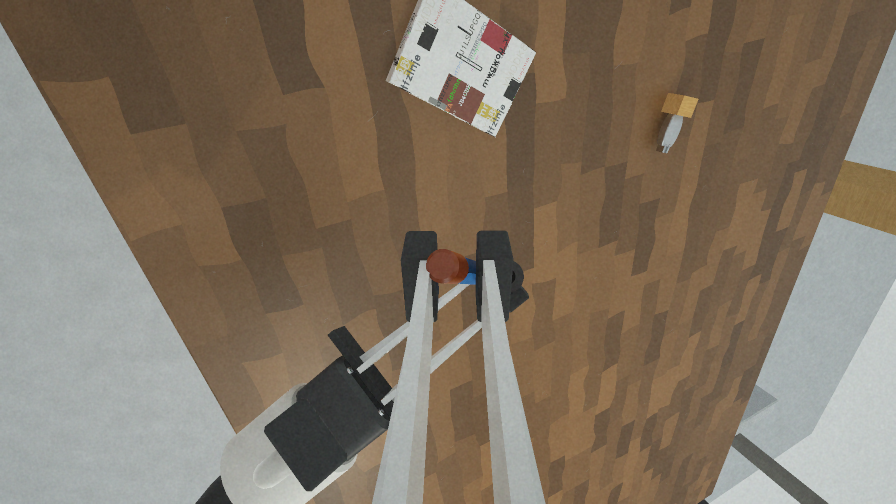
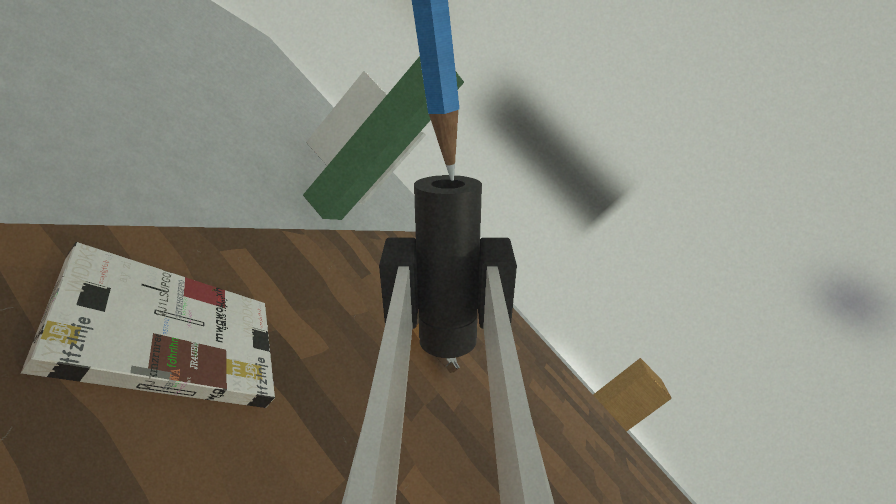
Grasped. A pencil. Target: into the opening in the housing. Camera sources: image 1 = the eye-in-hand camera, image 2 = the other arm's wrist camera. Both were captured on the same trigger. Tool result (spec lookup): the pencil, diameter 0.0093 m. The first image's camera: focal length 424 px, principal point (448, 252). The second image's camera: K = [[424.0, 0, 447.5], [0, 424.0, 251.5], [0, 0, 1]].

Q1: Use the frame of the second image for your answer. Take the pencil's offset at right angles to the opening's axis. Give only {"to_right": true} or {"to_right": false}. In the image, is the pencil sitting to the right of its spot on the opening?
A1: {"to_right": true}

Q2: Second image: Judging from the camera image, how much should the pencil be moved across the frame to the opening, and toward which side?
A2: 1.2 mm toward the left

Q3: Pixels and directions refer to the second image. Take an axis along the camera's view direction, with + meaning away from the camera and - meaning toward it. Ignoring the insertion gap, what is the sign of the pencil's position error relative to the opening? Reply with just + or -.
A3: -

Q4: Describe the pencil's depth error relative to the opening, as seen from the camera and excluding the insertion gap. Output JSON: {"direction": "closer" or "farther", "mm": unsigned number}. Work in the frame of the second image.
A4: {"direction": "closer", "mm": 1.0}

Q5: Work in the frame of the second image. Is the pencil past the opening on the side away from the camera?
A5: No

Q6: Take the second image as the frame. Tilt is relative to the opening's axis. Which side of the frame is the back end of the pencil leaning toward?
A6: Left

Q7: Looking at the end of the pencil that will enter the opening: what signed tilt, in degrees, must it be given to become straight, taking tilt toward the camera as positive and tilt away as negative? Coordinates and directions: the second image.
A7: 7.4°

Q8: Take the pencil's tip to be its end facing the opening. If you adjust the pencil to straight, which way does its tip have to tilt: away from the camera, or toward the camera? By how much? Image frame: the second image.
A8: Toward the camera, 7.4 degrees

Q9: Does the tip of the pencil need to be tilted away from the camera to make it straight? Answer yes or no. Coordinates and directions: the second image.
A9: no
